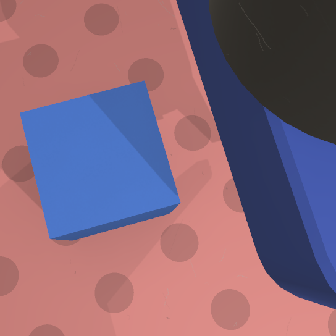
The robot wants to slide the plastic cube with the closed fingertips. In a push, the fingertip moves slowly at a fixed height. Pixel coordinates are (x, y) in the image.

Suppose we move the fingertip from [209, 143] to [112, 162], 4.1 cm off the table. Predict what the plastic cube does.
It slides along with almost no turn.

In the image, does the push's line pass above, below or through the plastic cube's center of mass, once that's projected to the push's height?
Through it

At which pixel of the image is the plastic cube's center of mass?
[104, 169]

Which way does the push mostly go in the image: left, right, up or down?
left
